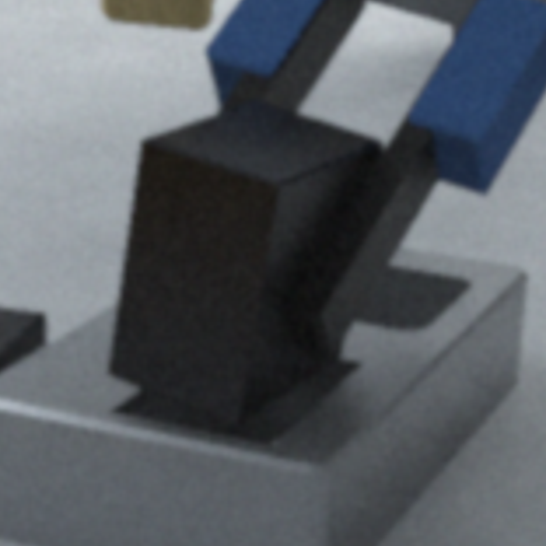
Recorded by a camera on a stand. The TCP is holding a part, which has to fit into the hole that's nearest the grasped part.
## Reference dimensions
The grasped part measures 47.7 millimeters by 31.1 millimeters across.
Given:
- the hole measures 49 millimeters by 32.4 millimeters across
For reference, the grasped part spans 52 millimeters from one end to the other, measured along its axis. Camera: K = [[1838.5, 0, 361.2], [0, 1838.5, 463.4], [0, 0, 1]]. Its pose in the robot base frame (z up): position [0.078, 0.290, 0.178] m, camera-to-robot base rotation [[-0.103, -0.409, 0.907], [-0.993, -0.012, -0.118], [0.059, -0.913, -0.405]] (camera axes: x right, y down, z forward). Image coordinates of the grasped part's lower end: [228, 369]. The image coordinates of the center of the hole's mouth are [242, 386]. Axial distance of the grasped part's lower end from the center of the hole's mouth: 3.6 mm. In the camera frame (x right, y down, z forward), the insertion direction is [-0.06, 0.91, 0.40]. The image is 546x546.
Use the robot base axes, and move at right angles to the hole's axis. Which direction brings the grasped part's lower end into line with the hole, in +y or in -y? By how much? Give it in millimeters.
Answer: 3.1 mm -y
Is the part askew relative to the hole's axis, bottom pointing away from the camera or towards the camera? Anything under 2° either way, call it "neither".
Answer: away
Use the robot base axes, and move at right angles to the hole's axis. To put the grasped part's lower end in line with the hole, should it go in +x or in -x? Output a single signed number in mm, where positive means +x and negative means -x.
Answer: -0.7
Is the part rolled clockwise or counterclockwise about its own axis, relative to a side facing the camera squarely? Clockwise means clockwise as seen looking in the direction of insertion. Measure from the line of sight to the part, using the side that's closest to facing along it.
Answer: clockwise
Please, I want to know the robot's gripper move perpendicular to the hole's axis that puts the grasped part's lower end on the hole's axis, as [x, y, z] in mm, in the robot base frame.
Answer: [-0.7, -3.1, 0.0]
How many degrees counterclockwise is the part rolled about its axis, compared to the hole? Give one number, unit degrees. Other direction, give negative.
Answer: -5
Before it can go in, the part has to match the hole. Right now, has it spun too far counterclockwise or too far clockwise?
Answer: clockwise
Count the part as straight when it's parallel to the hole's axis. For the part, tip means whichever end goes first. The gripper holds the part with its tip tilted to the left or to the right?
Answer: The tip is tilted to the left.
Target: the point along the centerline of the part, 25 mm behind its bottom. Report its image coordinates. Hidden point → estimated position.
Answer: [246, 261]
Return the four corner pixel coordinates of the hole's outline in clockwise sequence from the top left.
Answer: [122, 410], [221, 339], [353, 364], [266, 440]
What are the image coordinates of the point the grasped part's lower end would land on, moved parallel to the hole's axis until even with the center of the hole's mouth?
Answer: [227, 384]
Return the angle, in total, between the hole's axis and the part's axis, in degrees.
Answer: 8
